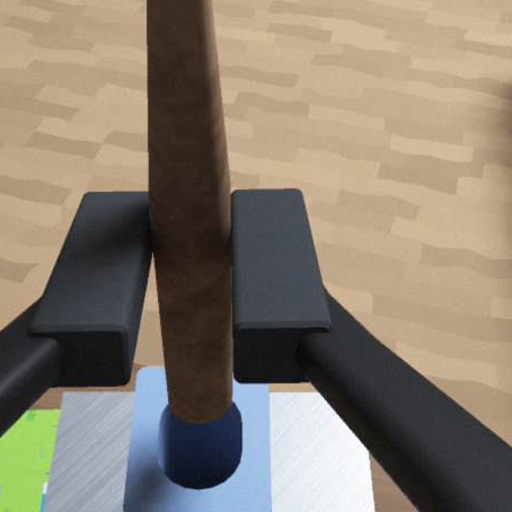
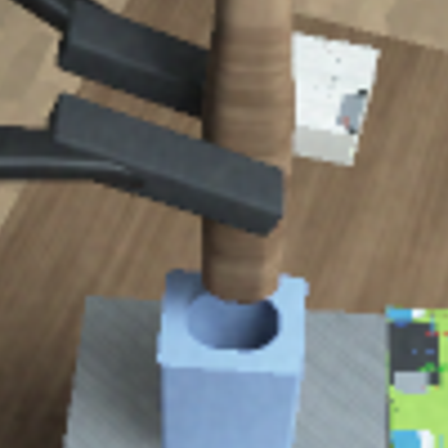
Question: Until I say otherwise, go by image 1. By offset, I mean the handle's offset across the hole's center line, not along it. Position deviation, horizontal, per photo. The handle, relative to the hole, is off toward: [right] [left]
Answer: Right
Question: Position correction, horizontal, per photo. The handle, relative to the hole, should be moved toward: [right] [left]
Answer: Left
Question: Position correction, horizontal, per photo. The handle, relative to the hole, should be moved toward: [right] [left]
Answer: Left
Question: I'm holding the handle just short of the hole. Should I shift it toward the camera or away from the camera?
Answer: I should shift it toward the camera.
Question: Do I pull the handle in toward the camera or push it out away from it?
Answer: Pull it in toward the camera, 1.0 mm.
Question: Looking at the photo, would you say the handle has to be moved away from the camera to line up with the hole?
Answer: No
